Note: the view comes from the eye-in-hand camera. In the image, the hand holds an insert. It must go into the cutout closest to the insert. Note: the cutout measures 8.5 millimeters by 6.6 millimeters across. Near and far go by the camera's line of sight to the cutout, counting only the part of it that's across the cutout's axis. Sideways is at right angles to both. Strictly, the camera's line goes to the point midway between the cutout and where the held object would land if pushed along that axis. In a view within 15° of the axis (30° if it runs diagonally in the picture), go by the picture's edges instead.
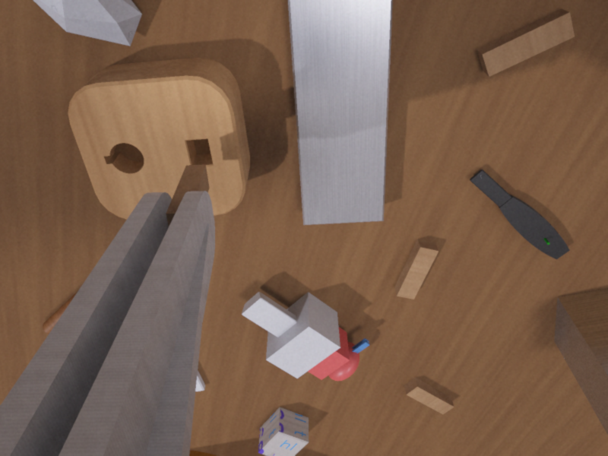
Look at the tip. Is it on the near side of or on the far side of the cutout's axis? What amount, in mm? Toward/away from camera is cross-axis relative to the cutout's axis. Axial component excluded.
1.3 mm to the far side

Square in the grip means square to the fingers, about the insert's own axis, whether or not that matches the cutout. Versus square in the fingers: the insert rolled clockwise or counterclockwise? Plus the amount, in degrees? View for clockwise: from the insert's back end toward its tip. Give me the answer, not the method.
0 degrees
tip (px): x=198, y=176
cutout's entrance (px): x=199, y=153
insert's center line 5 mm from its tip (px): x=194, y=185
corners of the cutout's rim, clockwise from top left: x=185, y=140, x=207, y=139, x=213, y=164, x=191, y=166
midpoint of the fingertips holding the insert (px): x=186, y=212
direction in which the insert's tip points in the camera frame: [-0.01, -0.56, 0.83]
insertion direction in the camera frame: [-0.01, -0.56, 0.83]
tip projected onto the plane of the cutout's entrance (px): x=204, y=158
